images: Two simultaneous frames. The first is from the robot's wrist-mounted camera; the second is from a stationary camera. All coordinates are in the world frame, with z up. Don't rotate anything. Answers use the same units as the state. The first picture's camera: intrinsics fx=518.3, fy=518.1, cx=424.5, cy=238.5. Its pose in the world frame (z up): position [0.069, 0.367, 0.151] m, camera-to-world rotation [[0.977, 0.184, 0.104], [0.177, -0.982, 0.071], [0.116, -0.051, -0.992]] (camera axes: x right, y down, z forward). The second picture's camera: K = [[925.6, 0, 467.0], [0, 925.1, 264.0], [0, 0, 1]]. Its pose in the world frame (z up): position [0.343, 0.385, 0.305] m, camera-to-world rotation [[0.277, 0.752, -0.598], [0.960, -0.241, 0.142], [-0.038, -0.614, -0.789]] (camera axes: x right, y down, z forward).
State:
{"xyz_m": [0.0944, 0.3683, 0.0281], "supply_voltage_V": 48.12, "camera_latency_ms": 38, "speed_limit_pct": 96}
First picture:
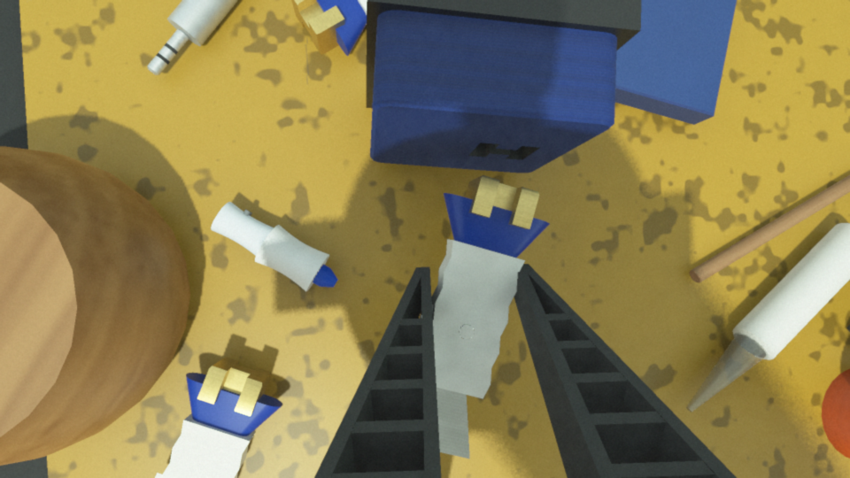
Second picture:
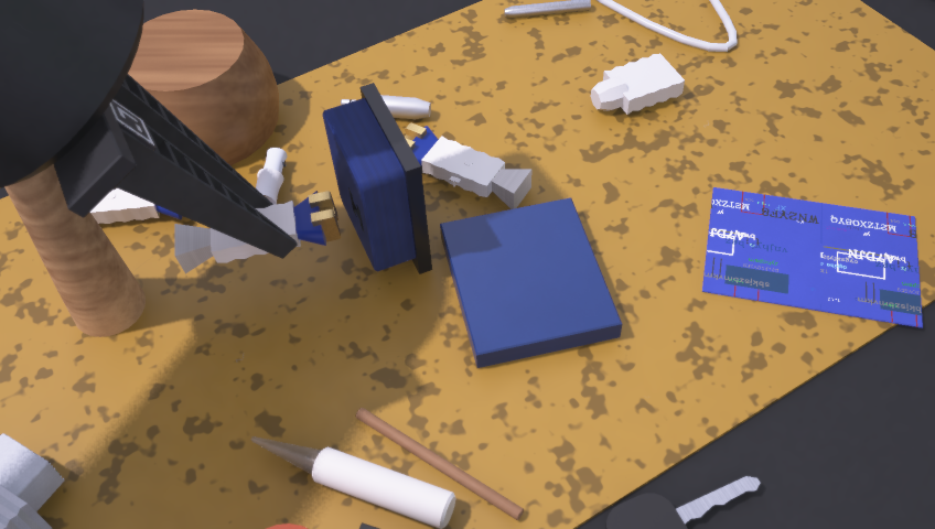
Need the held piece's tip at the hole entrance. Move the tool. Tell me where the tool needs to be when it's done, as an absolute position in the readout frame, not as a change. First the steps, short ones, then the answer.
Now at [0.0944, 0.3683, 0.0281]
Move by [-0.0011, 0.0084, -0.0016]
x: 0.0944 - 0.0011 = 0.0933
y: 0.3683 + 0.0084 = 0.3767
z: 0.0281 - 0.0016 = 0.0265
Final answer: [0.0933, 0.3767, 0.0265]
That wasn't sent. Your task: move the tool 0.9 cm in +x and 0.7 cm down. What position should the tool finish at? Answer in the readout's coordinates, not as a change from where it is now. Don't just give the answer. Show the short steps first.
Now at [0.0944, 0.3683, 0.0281]
Move by [0.0090, 0.0000, -0.0070]
x: 0.0944 + 0.0090 = 0.1034
y: 0.3683 + 0.0000 = 0.3683
z: 0.0281 - 0.0070 = 0.0211
Final answer: [0.1034, 0.3683, 0.0211]
